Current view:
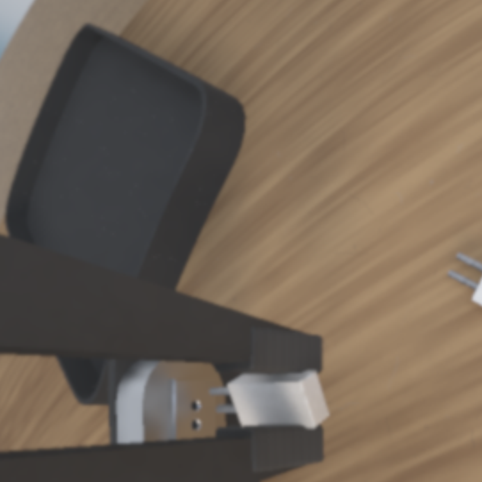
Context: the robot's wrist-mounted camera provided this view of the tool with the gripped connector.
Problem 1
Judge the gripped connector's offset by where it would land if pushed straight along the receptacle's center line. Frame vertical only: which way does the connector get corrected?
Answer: Toward the bottom
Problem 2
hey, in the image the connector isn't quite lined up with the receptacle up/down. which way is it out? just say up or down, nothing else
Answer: up
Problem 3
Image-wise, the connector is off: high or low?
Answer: High
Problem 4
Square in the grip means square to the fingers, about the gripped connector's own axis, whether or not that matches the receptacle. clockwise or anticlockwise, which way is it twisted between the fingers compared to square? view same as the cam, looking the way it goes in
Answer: anticlockwise
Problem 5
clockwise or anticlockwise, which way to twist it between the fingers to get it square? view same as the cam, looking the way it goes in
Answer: clockwise
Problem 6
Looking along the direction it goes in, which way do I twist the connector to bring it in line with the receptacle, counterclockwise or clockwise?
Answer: Twist it 26° clockwise.
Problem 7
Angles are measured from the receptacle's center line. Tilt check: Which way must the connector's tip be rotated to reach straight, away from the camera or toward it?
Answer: The tip must be rotated 2° away from the camera.
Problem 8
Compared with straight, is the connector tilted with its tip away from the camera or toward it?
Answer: It's tilted with its tip toward the camera.
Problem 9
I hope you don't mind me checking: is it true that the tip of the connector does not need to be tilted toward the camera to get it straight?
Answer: Yes
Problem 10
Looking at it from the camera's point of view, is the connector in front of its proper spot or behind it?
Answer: behind
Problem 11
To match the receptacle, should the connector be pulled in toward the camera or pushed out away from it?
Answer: Pulled in
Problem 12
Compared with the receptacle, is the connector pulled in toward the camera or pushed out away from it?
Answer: Pushed out
